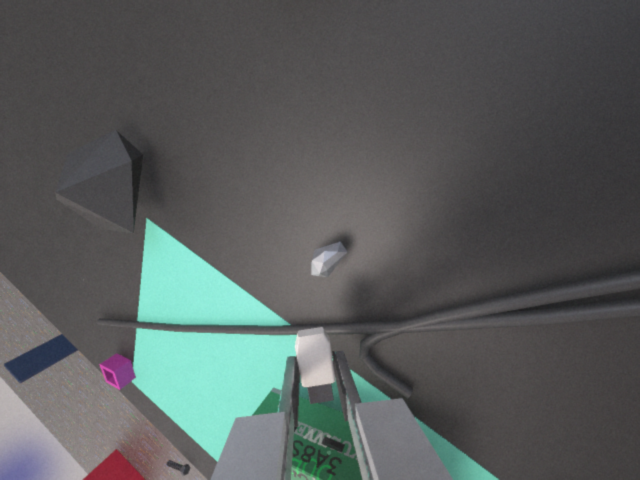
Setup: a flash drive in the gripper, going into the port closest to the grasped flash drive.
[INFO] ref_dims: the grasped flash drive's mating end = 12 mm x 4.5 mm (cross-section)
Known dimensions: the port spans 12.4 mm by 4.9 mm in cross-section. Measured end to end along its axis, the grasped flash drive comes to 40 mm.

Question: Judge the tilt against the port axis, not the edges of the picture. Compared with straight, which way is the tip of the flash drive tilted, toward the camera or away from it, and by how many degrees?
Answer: Toward the camera, 2°
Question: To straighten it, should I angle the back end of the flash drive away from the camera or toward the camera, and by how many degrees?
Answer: Toward the camera, 2 degrees
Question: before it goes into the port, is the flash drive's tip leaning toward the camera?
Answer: yes
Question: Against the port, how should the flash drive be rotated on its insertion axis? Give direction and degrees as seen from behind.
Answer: Clockwise 31°
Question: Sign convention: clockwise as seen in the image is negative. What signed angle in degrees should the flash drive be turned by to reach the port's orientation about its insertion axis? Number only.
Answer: -31
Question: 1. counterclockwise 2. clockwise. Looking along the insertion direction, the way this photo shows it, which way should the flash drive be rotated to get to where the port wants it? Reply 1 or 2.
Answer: 2
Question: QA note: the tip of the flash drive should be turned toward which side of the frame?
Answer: Left
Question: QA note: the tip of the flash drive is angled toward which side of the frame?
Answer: Right
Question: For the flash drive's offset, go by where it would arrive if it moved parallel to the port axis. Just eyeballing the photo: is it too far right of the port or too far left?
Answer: It's too far left.
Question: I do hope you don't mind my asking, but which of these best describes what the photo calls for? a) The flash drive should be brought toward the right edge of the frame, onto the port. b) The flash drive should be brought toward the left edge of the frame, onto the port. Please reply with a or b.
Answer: a
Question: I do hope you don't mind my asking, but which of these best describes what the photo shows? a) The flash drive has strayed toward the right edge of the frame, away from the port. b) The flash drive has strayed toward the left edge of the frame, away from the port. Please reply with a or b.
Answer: b
